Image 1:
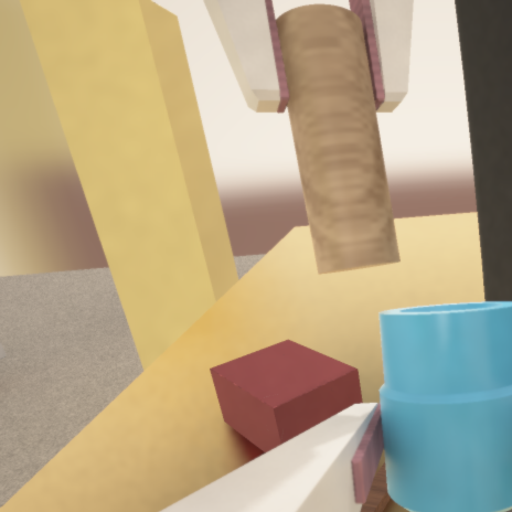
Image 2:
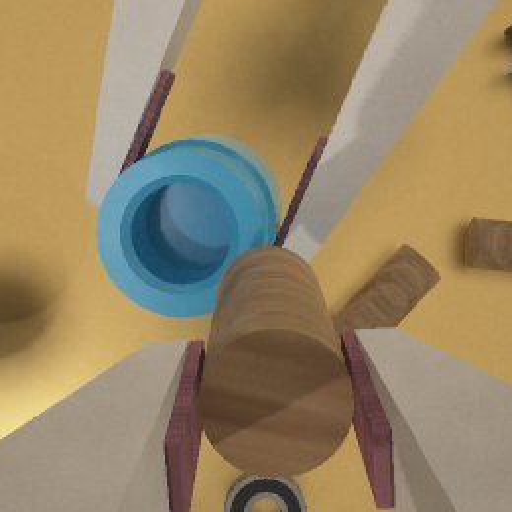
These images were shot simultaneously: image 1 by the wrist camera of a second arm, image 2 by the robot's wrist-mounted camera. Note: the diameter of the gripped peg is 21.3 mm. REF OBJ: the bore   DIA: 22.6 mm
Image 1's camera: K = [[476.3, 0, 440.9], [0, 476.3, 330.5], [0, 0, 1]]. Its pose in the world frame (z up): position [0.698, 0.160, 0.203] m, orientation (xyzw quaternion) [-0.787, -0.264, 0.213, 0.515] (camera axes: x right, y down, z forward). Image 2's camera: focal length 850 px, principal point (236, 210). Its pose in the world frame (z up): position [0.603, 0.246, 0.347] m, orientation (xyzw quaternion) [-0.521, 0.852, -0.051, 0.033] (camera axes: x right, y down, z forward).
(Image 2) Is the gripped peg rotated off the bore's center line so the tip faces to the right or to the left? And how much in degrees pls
Left, 5 deg

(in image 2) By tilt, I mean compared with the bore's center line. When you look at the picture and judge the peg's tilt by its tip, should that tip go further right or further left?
The tip should go further right.

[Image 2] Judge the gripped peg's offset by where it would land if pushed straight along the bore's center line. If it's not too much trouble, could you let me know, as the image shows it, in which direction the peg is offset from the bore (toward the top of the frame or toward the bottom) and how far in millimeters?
Toward the bottom of the frame, 10 mm

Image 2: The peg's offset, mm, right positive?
20 mm

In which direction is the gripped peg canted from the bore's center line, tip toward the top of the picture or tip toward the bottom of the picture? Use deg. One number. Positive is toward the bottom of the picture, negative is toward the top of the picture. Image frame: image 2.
-1
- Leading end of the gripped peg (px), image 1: (359, 267)
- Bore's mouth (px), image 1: (450, 307)
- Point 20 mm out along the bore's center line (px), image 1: (445, 228)
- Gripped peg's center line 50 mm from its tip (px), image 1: (324, 64)
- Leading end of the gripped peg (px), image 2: (268, 297)
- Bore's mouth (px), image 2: (179, 235)
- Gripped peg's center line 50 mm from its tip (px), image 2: (274, 383)
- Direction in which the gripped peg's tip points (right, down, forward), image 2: [0.02, -0.15, 0.99]
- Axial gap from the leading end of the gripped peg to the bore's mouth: 12 mm
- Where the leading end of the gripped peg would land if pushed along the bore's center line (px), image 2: (272, 284)
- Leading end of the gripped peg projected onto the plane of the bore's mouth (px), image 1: (363, 312)

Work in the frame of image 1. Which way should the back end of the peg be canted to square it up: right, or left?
It should be canted right.

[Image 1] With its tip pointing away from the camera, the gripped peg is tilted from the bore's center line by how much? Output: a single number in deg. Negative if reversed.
1

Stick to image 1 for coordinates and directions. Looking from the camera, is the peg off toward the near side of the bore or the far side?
Far side
